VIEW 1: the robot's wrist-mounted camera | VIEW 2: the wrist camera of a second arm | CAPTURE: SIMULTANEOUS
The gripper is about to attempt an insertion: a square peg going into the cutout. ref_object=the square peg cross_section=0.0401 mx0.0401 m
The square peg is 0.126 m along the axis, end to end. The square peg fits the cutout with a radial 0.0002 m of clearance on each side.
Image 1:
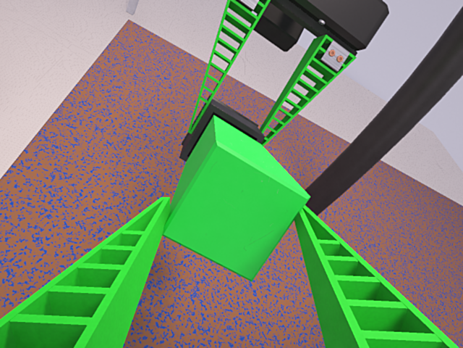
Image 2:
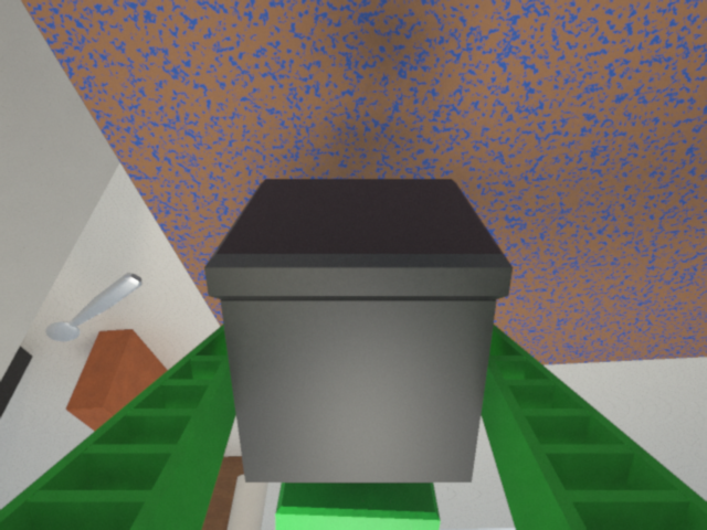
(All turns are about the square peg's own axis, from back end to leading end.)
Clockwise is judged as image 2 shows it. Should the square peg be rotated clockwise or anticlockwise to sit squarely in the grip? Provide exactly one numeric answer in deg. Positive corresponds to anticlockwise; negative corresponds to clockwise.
-29.0
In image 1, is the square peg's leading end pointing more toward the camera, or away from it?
away
